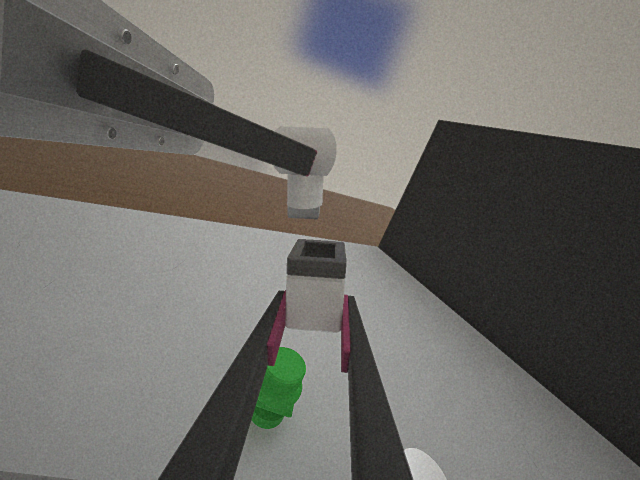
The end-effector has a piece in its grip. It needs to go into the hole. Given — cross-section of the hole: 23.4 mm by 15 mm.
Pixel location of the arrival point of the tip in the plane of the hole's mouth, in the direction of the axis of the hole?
[303, 239]

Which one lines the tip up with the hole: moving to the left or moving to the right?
right

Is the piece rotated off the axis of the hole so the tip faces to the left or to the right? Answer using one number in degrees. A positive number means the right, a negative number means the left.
0

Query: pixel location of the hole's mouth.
[319, 248]

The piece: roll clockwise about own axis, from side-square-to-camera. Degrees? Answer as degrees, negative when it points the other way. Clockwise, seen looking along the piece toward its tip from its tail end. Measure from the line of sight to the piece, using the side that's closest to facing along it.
4

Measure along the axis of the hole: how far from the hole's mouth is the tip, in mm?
13 mm

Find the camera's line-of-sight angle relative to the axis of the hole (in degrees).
73 degrees

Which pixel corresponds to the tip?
[304, 215]

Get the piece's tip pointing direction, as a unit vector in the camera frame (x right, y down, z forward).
[-0.05, 0.97, 0.24]

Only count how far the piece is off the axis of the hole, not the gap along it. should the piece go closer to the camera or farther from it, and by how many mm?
closer to the camera, 15 mm

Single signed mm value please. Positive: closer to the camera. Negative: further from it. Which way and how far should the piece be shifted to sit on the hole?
15
